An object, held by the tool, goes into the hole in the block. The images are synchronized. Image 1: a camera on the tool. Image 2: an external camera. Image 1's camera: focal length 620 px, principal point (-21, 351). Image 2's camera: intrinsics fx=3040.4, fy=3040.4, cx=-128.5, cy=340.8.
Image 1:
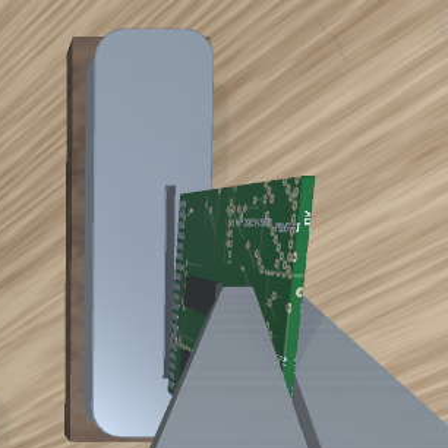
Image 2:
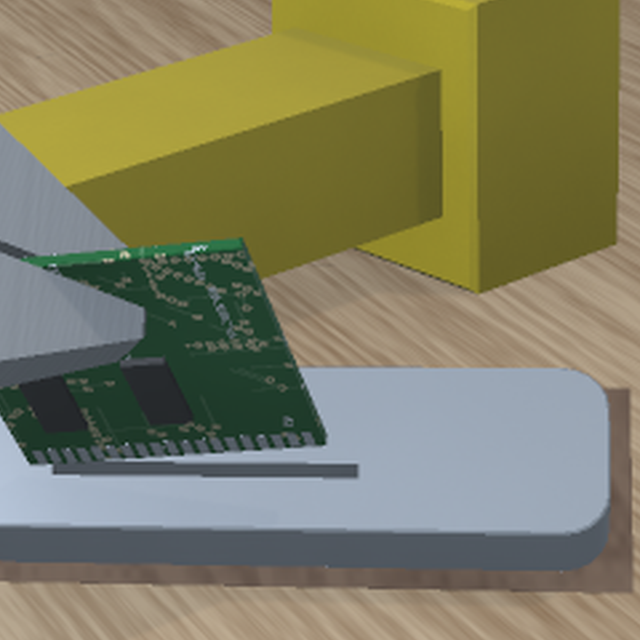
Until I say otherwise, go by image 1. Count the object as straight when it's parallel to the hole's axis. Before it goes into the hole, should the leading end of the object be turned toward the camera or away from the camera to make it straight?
toward
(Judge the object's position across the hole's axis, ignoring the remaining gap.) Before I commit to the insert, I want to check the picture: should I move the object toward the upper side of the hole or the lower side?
Move it toward the upper side in the picture.
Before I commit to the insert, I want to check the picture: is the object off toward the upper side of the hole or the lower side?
It's off toward the lower side in the picture.
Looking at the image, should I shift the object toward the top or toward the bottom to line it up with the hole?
Shift it toward the top of the image.
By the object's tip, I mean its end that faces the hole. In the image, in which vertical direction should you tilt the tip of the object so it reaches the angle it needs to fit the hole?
Down
